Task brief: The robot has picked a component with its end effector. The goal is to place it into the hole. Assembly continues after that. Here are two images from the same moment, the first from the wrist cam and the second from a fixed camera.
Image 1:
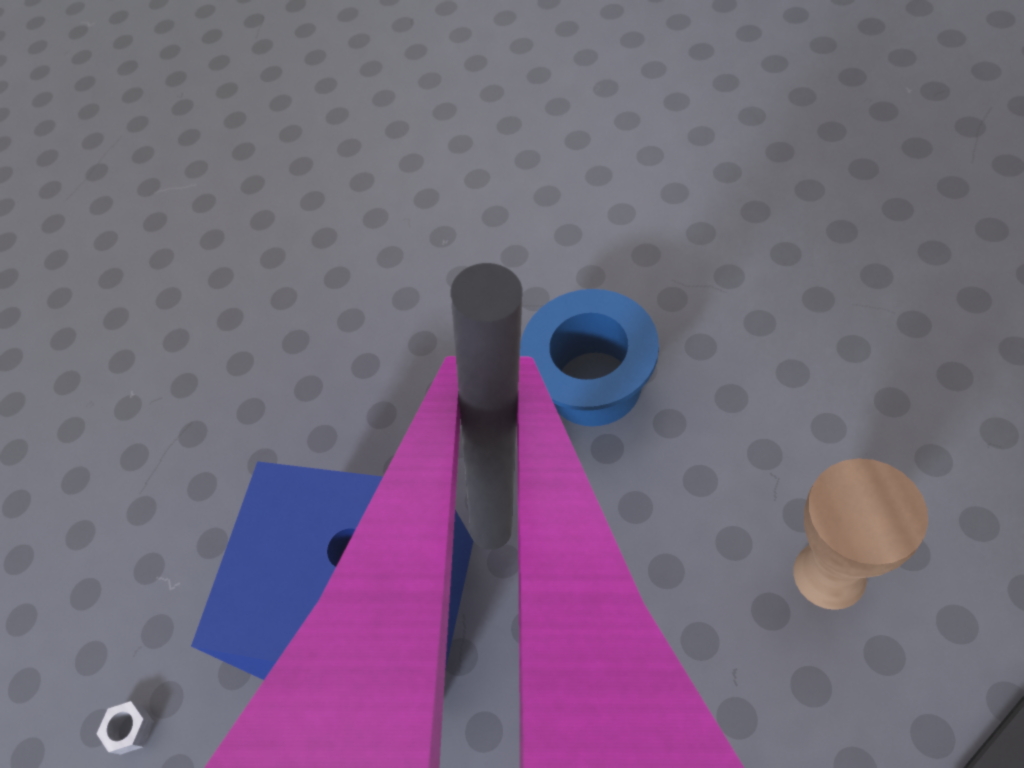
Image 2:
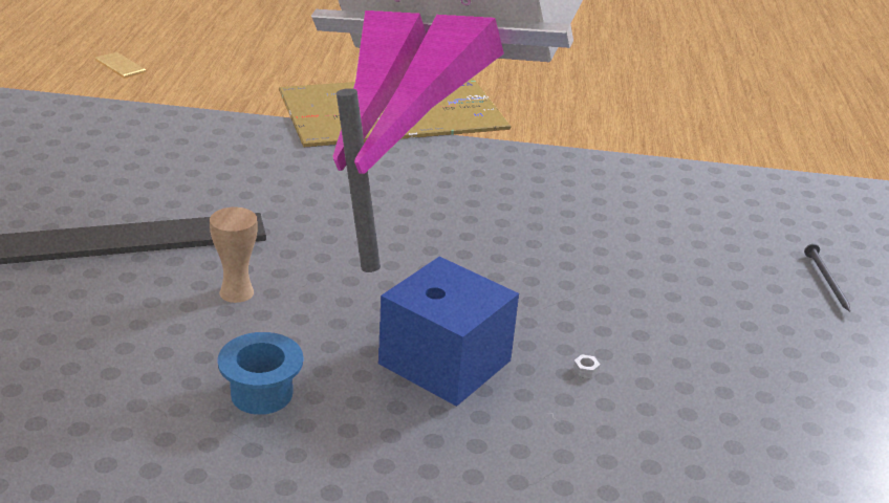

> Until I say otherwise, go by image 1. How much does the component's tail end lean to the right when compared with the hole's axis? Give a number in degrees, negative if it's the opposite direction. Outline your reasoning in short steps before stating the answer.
Tip at [491, 529]
50 mm back along its center line: [488, 409]
If it were straight, that would be at [430, 411]
The difference has a component of 57.1 px to the right
At about 6.79 px/mm, that's 57.1 / 6.79 = 8.4 mm
Its tail end leans asin(8.4 / 50) = 10° that way, so its tip points to the left
Answer: 10
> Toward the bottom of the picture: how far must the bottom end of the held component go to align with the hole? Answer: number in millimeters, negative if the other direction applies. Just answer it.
1.3
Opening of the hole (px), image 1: [347, 548]
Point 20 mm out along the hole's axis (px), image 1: [312, 513]
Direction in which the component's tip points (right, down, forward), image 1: [-0.02, 0.50, 0.87]
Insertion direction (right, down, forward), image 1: [0.15, 0.49, 0.86]
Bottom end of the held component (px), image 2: [370, 267]
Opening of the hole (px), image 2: [435, 293]
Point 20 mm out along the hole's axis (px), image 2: [438, 253]
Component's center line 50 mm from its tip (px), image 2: [355, 159]
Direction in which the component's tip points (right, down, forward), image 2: [0.09, 0.87, 0.48]
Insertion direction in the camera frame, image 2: [-0.06, 0.84, 0.54]
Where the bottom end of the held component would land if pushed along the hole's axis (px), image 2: [370, 273]
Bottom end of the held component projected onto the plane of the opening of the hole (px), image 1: [493, 534]
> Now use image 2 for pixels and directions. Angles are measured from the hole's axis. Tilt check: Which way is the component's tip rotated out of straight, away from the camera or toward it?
The tip is rotated 4° toward the camera.
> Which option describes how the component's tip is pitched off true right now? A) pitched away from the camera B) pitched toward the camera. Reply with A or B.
B
